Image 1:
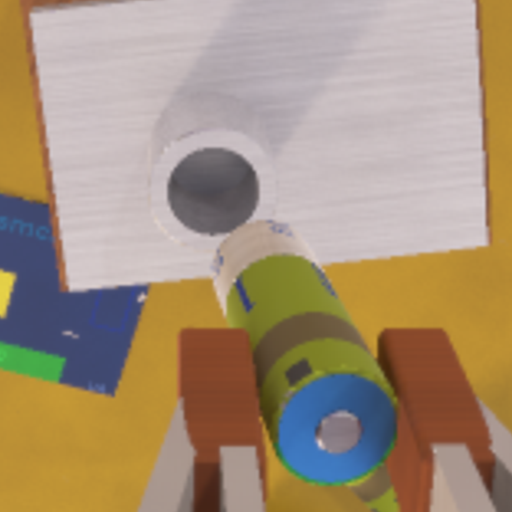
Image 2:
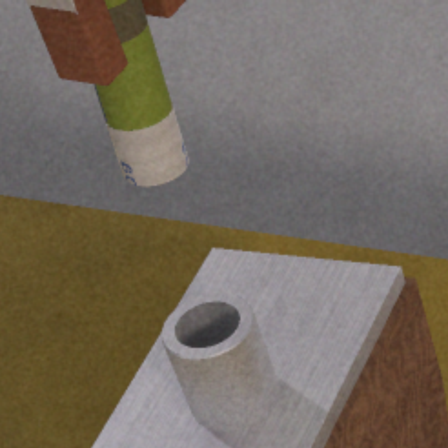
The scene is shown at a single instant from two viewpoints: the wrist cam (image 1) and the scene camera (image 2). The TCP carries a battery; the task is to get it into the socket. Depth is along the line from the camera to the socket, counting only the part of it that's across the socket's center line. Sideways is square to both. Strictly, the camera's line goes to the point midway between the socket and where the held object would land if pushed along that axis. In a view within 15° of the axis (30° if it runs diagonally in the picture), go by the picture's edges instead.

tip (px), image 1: [262, 267]
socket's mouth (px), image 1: [213, 191]
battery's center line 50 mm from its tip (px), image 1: [337, 429]
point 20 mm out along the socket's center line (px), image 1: [218, 232]
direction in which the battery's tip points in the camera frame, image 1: [-0.08, -0.30, 0.95]
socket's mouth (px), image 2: [207, 324]
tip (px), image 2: [156, 168]
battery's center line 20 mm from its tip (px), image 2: [131, 88]
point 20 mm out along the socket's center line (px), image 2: [182, 260]
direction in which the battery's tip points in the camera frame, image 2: [0.10, 0.74, 0.66]
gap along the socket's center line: 41.3 mm
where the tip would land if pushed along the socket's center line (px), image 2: [209, 307]
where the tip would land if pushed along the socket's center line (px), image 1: [245, 177]
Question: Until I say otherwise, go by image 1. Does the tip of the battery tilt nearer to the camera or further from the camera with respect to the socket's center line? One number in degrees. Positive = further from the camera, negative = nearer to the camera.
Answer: 0
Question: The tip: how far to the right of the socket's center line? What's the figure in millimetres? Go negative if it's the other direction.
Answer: 5.6
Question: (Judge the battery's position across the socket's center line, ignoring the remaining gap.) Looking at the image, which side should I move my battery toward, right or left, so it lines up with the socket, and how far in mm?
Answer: Left, 5.6 mm
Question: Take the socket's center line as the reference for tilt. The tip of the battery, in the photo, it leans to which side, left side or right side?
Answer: left
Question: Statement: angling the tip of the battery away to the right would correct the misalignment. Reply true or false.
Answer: true
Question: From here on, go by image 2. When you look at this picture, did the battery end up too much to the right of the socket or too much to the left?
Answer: right
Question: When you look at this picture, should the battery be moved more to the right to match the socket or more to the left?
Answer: left
